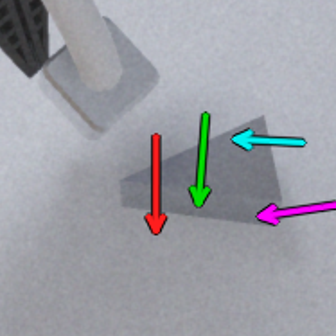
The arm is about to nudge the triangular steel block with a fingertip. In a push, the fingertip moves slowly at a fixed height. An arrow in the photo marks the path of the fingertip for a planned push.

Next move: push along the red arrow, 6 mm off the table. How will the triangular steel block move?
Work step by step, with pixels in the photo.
The push goes from (156, 136) to (155, 231).
In the photo, it goes mostly down.
The center of mass is at (219, 179). Projected to the push's height, it's at (218, 187).
The push's line passes left of the center of mass.
Pushing down, left of the center of mass, turns it counterclockwise.
Answer: It slides, and turns counterclockwise by about 30° (seen from above).
